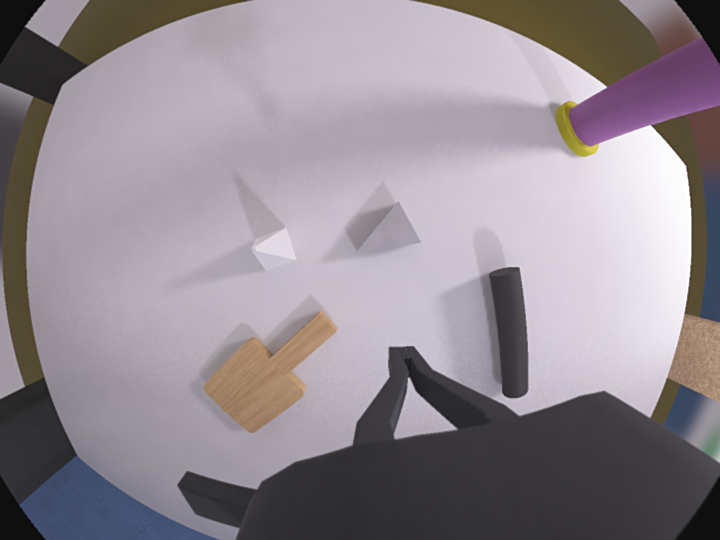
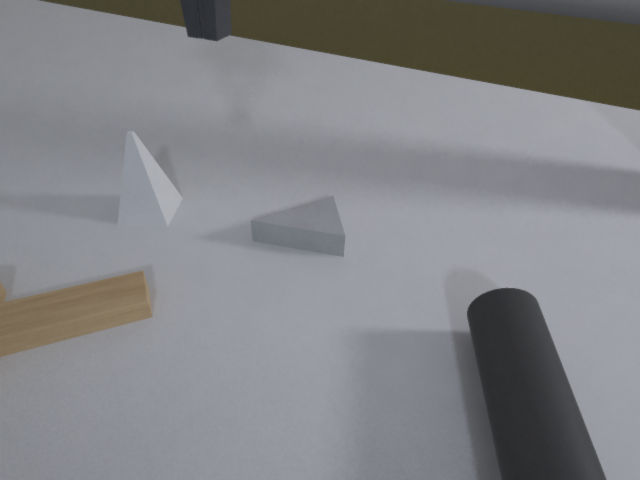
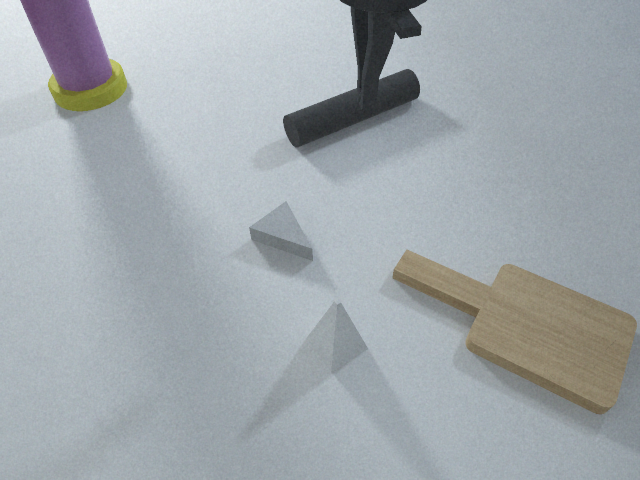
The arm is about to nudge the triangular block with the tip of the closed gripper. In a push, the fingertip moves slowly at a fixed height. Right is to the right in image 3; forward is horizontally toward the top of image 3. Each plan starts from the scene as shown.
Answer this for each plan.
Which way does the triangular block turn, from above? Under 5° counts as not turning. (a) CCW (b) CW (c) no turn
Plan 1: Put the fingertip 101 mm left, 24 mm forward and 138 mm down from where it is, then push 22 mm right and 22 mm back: c
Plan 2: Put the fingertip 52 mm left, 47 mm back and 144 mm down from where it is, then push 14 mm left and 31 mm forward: a
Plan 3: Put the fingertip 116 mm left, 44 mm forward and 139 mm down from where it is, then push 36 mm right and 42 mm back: c
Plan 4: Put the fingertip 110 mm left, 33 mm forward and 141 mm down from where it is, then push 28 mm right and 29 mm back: c
